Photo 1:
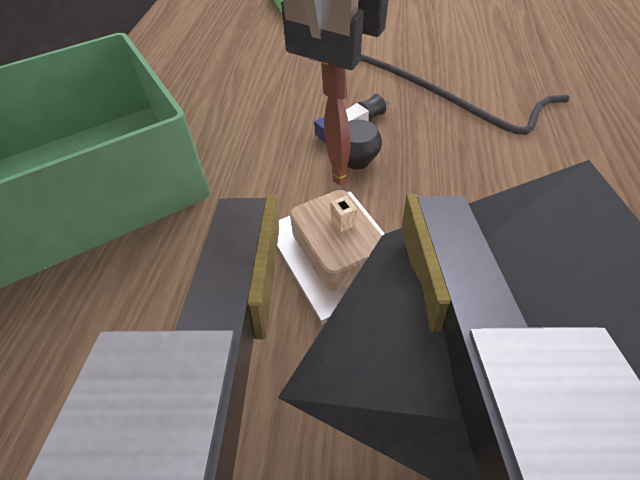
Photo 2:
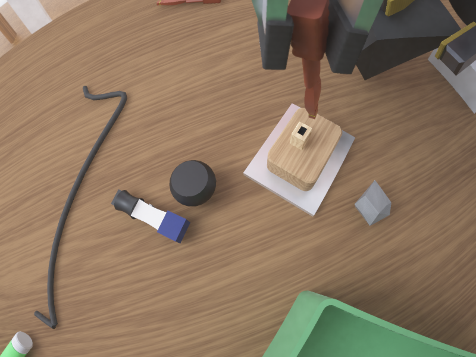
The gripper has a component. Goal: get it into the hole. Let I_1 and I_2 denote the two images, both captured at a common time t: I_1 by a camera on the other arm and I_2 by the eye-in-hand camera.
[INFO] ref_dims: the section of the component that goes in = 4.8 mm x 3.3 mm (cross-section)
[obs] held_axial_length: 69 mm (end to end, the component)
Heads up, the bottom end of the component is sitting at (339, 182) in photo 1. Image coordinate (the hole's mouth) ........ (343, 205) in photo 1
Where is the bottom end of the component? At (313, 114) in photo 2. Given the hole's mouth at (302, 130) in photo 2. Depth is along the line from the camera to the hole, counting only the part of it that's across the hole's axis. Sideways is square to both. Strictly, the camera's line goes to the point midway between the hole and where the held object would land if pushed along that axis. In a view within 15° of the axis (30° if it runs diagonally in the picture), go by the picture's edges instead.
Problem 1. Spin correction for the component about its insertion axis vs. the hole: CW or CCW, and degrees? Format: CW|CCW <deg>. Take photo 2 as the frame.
CW 9.5
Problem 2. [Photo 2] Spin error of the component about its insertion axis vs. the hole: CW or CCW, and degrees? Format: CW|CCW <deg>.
CCW 9.5
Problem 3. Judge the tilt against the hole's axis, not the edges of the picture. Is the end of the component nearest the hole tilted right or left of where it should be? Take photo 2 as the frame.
right
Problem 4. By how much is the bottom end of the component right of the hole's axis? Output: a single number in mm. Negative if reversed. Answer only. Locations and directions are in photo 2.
3
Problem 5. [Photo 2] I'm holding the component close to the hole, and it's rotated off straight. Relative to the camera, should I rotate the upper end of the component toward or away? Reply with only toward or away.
away
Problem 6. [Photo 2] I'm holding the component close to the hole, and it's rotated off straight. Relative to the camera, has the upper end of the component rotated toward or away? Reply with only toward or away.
toward
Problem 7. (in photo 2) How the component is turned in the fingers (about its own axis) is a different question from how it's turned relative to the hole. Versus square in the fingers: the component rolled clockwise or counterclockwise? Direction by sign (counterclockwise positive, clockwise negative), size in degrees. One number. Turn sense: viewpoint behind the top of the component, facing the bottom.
-23.9
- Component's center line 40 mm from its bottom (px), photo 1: (333, 78)
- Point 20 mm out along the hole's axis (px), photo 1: (343, 169)
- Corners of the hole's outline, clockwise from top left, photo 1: (337, 202), (344, 200), (350, 207), (342, 210)
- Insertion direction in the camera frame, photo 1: [0.04, 0.62, 0.78]
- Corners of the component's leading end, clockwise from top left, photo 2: (311, 109), (318, 110), (315, 119), (308, 117)
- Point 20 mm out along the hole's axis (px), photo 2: (308, 109)
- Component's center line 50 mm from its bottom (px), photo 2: (311, 48)
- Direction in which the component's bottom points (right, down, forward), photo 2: [0.27, 0.19, 0.94]
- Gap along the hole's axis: 16 mm
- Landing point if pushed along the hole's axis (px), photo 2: (308, 131)
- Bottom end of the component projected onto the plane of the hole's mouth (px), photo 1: (339, 209)
